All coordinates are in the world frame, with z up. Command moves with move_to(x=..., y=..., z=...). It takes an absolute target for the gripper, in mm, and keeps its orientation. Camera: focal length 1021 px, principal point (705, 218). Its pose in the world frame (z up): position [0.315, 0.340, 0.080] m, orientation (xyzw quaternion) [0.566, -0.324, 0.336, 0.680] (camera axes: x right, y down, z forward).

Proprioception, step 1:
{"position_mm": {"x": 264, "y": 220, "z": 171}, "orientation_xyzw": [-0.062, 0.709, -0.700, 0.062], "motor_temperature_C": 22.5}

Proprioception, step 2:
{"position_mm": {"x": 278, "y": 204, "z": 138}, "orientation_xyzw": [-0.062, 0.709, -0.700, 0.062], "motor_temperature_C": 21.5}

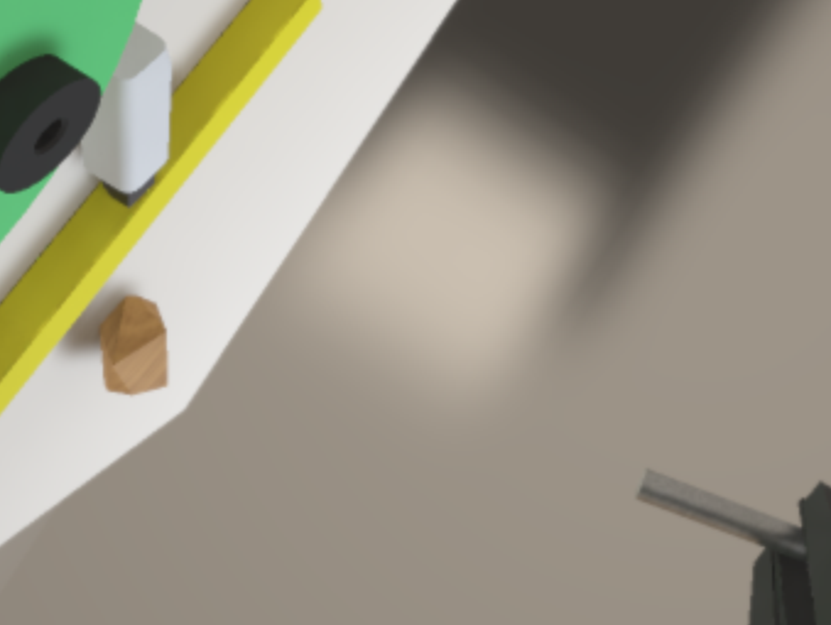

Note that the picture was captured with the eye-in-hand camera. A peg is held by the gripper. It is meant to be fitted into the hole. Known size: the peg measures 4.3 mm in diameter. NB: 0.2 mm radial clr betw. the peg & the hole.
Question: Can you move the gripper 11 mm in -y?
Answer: move_to(x=278, y=193, z=138)
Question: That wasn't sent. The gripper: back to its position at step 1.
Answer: move_to(x=264, y=220, z=171)
